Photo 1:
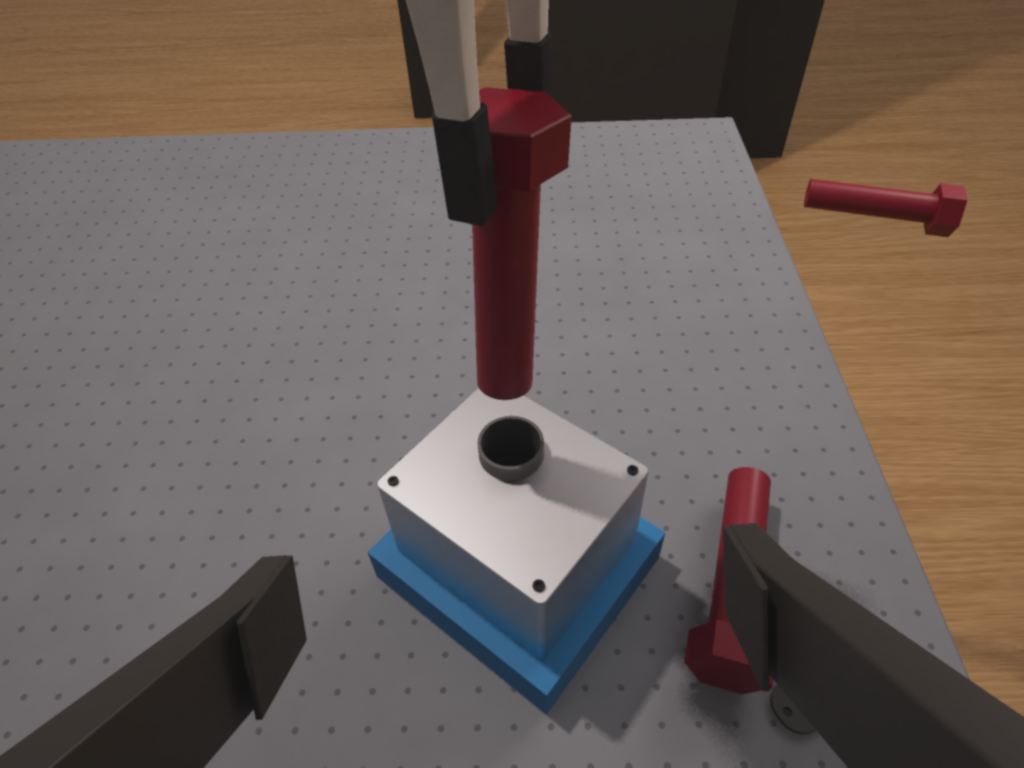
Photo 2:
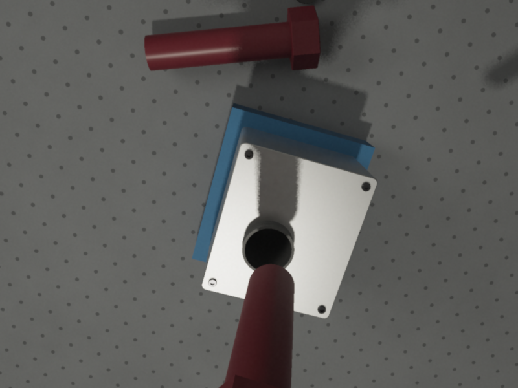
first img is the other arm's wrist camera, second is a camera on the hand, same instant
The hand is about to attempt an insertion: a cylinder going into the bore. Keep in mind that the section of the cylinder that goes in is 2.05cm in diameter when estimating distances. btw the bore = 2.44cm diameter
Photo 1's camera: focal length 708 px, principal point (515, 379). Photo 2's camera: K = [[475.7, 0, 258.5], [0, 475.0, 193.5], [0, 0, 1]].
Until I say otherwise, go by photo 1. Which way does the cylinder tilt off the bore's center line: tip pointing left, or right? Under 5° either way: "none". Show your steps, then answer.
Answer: Tip at (504, 380)
50 mm back along its center line: (505, 265)
If it were straight, that would be at (497, 274)
The difference has a component of 8.1 px right
At about 3.16 px/mm, that's 8.1 / 3.16 = 2.6 mm
Its tail end leans asin(2.6 / 50) = 3° that way, so its tip points left
So: none
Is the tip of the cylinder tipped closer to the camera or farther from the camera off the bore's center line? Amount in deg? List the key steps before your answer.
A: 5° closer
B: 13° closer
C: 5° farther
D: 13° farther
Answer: If it were straight, the cylinder would be seen about 42° from end-on
It's seen about 47° from end-on
Its tail end leans 47 - 42 = 5° farther from the camera, so its tip points closer to the camera
So: A
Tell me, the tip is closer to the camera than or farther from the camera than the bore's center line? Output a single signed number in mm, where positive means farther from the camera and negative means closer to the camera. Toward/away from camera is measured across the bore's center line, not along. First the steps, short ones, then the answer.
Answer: Photo 1: tip at (504, 380), bore at (510, 441)
Photo 2: tip at (271, 285), bore at (268, 250)
Let g be the gap along the axis, d the offset away from photo 1's camera, and s the offset to the right in photo 1
s ≈ -0.8 mm
In photo 1 it looks 22.3 mm out along the axis: 0.6 g + 0.8 d = 22.3
In photo 2 it looks -0.1 mm across the axis (right is positive): -0.94 d - 0.35 s = -0.1
Solving: g = 36.6 mm, d = 0.4 mm
So: +0.4
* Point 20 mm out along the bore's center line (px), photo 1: (508, 410)
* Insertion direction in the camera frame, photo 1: [0.03, 0.67, 0.74]
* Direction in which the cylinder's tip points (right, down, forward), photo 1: [-0.01, 0.74, 0.67]
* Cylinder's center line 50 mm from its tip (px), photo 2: (262, 353)
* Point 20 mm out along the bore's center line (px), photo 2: (269, 267)
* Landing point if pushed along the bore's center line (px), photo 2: (268, 252)
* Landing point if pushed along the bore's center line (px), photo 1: (508, 441)
